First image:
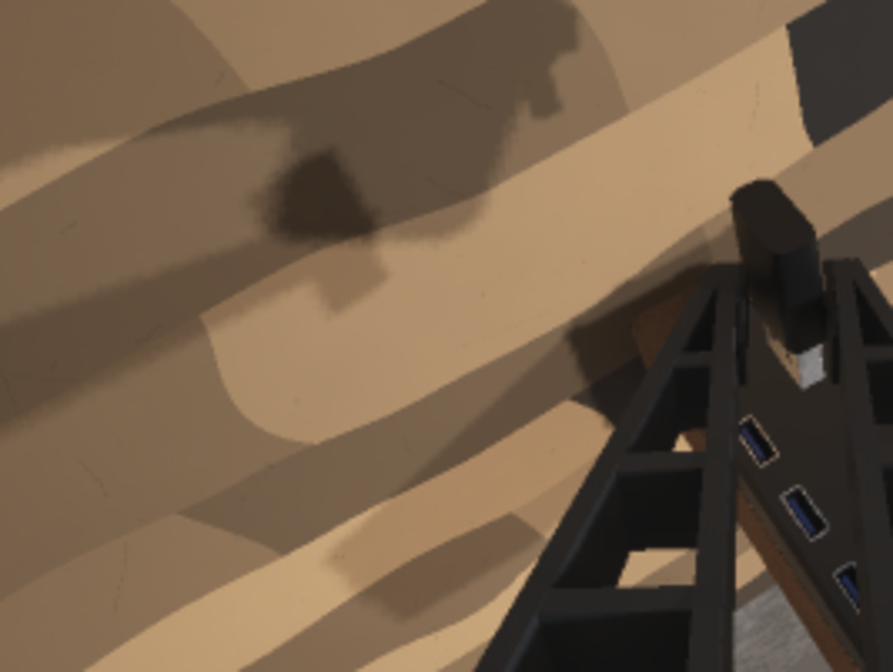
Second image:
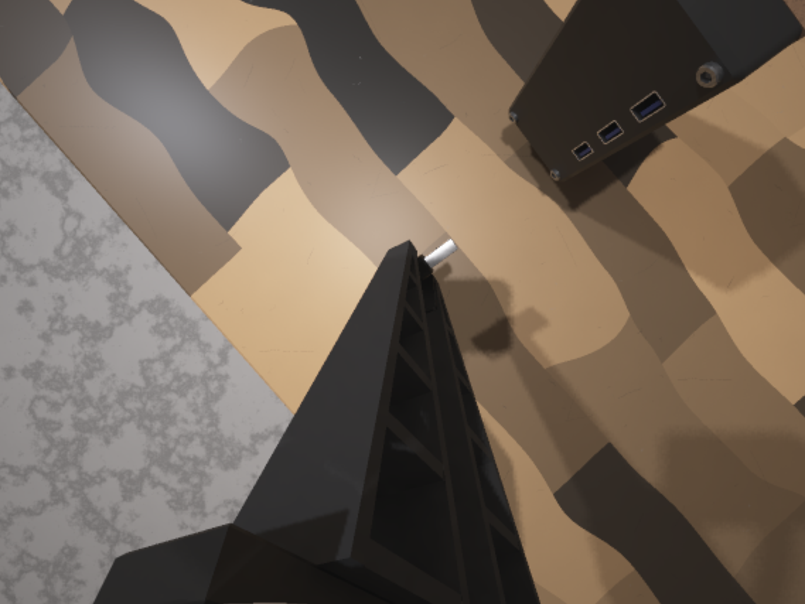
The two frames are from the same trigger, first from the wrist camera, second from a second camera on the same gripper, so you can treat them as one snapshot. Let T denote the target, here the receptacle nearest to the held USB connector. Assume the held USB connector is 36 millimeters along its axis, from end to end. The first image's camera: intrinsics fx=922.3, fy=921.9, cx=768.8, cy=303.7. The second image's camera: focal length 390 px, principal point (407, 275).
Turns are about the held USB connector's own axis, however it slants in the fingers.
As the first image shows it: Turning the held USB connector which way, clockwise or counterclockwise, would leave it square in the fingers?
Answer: clockwise
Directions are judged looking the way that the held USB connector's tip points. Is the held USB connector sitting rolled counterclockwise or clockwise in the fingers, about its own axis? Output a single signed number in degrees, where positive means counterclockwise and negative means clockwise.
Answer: 29
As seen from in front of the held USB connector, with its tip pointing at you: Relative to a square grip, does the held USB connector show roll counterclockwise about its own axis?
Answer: no
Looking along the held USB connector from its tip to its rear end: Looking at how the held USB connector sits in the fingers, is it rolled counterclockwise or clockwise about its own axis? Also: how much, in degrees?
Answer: clockwise, 29°
